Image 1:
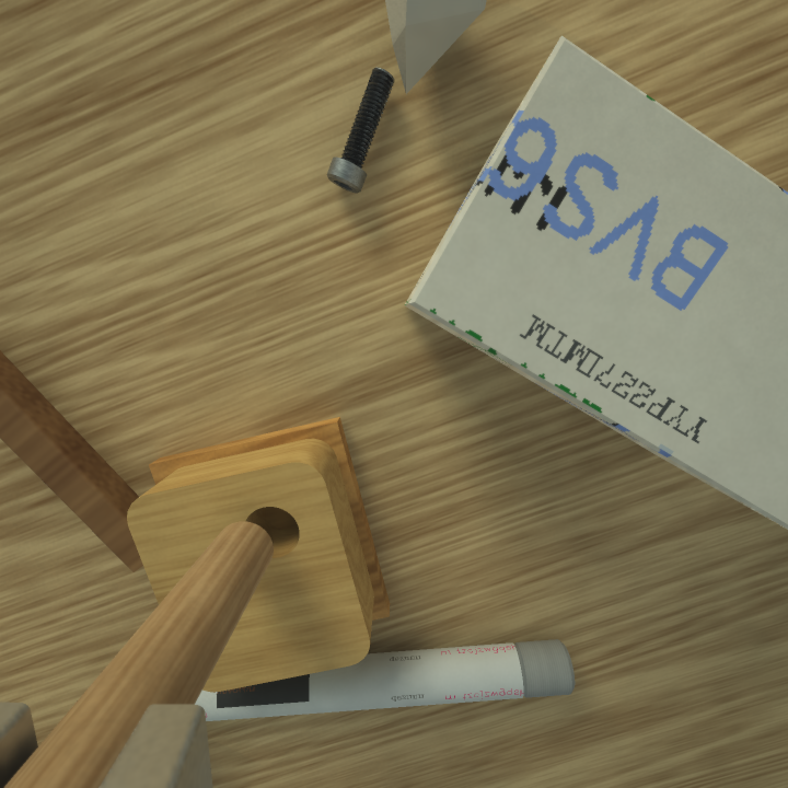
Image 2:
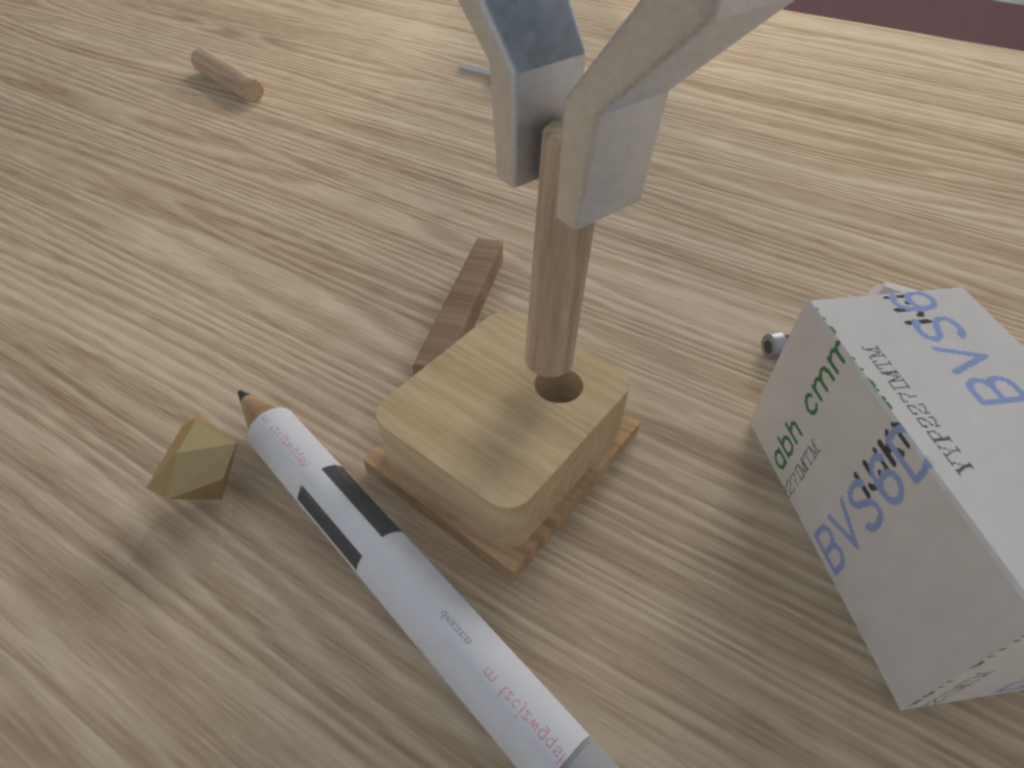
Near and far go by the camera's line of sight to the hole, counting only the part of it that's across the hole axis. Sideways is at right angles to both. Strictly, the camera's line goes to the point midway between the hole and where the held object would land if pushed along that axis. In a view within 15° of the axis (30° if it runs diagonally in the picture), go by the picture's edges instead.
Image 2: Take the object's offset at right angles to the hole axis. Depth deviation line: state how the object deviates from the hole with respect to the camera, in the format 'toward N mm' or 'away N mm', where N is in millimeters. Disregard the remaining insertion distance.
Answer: away 2.3 mm
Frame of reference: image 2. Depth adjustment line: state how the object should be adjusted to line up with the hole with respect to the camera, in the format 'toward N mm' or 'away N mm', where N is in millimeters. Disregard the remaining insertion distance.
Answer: toward 2.3 mm
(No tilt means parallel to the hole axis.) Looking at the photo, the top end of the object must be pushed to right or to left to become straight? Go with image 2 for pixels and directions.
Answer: left
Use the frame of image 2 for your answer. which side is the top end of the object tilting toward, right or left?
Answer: right
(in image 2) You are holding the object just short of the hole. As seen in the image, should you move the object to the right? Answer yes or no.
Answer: Yes
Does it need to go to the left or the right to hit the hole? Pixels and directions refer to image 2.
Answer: right
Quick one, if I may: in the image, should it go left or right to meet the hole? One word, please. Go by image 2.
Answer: right
